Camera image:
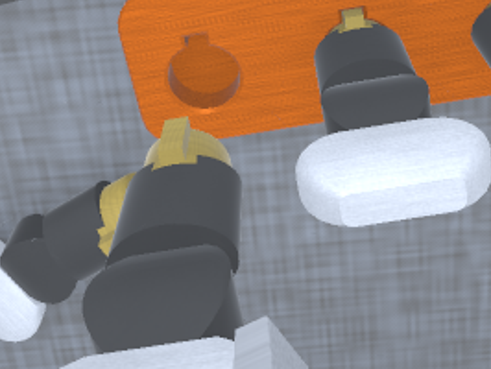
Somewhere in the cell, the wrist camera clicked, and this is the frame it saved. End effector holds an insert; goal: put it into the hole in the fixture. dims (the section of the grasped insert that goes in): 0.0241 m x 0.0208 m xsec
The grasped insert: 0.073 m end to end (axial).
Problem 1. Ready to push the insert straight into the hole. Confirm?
Yes. It's lined up and straight, so slide it straight in.
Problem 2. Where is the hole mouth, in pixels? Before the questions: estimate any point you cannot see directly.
(203, 79)
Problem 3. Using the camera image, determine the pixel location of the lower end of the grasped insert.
(188, 164)
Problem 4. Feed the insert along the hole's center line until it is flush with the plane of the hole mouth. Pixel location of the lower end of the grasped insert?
(202, 79)
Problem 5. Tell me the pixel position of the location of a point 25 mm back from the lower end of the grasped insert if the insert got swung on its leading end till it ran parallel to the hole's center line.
(176, 242)
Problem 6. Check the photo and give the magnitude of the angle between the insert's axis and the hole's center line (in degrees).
0
